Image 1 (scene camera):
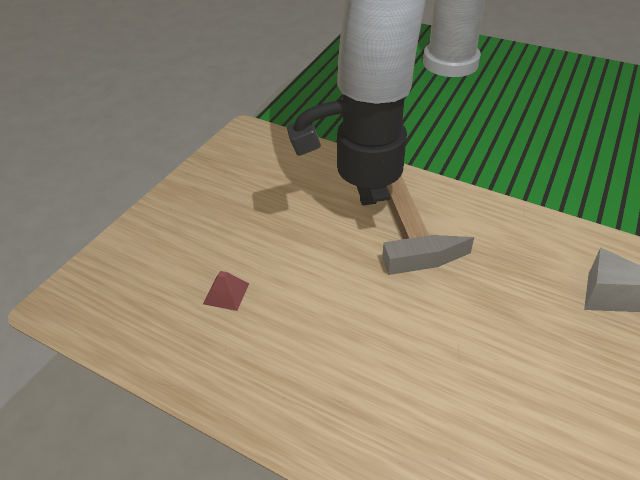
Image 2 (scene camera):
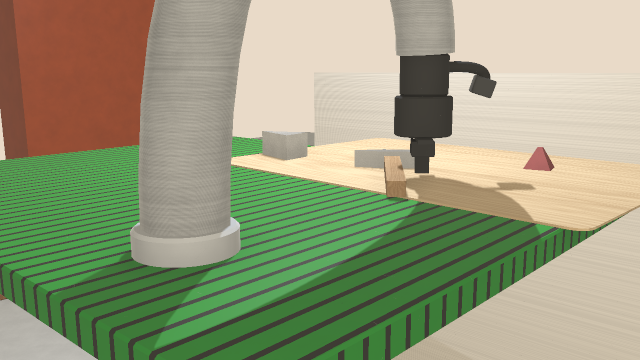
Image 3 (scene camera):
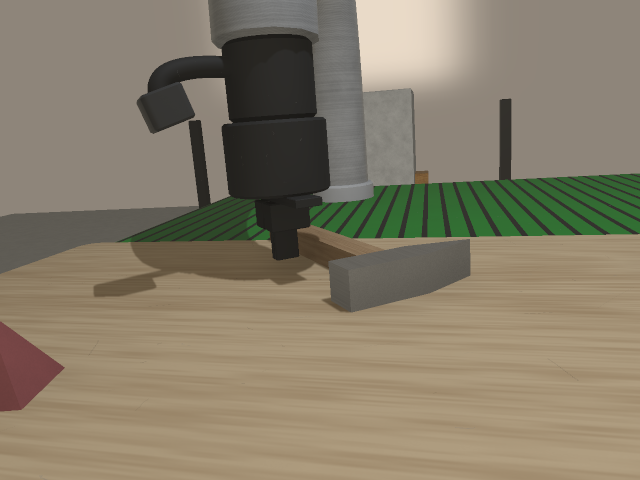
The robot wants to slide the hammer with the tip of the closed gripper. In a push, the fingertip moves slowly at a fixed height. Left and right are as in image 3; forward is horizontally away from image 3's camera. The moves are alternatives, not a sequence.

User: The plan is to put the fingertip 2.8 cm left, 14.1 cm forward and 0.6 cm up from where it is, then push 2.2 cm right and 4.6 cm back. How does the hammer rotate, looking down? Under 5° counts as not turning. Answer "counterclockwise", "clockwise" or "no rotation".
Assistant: no rotation

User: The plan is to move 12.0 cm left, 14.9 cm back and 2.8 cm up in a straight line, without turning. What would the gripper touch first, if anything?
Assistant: Nothing

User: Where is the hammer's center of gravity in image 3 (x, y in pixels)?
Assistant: [385, 269]

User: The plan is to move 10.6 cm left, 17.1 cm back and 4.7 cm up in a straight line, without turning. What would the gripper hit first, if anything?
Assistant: Nothing

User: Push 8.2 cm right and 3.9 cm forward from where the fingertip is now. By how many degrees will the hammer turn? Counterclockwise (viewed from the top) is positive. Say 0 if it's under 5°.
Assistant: -42

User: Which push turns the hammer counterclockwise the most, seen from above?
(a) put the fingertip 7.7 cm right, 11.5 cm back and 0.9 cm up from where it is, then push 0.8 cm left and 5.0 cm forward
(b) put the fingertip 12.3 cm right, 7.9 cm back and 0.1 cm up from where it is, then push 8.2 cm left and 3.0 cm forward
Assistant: (b)

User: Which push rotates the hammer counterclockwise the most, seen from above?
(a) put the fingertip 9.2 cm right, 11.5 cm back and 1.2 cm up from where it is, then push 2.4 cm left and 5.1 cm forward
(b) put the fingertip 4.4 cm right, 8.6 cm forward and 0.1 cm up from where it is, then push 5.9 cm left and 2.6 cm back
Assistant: (b)

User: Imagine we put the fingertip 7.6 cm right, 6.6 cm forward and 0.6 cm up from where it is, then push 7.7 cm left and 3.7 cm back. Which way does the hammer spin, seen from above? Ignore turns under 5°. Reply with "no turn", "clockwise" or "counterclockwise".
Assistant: counterclockwise

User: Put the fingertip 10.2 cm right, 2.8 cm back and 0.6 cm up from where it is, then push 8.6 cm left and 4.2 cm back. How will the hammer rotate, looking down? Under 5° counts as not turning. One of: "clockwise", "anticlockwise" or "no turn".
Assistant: anticlockwise

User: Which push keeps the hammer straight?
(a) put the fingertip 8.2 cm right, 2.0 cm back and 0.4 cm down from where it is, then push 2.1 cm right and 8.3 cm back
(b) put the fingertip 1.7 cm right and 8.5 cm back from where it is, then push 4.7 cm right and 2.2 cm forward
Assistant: (b)

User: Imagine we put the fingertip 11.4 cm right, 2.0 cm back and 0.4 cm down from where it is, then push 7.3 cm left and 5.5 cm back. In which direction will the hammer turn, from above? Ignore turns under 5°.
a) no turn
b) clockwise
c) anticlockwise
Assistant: c
